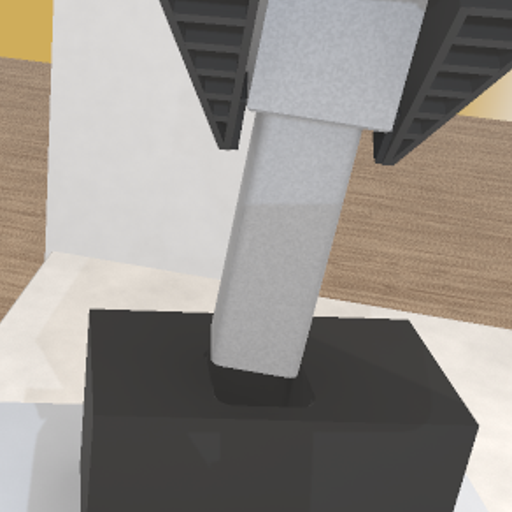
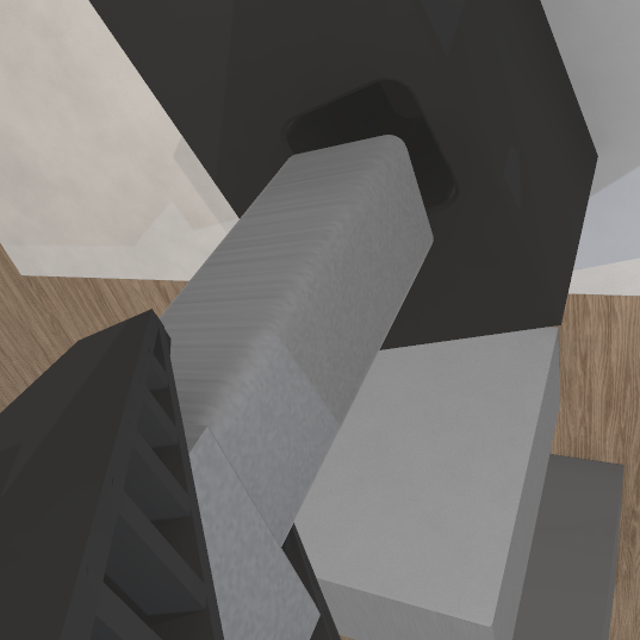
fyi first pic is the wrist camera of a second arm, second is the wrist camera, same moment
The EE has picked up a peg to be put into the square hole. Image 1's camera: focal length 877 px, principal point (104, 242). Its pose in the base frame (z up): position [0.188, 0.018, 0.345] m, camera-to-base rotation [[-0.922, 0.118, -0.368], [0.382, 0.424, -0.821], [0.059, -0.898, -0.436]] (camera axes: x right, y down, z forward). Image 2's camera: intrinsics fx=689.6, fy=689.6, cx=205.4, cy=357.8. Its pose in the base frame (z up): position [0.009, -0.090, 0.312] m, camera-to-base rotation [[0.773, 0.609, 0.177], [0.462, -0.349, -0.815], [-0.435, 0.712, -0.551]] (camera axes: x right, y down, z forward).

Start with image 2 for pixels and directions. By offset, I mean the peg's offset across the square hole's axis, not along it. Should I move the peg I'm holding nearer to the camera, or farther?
I should move it nearer.

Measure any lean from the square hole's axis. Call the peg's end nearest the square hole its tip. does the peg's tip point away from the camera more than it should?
yes

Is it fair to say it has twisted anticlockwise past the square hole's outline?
No

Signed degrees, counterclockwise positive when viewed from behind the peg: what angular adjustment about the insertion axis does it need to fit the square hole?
+8.7

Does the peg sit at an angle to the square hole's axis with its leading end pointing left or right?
Right

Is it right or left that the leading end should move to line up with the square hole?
Left

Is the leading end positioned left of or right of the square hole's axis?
Right
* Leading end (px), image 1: (252, 348)
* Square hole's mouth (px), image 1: (257, 376)
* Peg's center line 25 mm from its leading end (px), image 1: (268, 281)
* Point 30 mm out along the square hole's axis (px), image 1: (270, 297)
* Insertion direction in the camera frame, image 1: [-0.06, 0.90, 0.44]
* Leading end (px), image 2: (358, 202)
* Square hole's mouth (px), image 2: (366, 163)
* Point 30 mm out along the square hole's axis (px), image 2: (321, 247)
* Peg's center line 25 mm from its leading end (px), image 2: (314, 270)
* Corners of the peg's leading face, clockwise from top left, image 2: (281, 157), (401, 131), (437, 249), (323, 260)
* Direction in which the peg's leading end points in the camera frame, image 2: [0.47, -0.66, 0.58]
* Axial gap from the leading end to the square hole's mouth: 10.8 mm
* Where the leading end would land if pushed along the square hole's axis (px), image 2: (373, 175)
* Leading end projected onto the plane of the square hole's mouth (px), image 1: (248, 375)

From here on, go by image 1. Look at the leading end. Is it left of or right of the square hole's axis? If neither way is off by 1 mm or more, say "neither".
Left

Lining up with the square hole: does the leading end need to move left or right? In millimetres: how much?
3.0 mm right
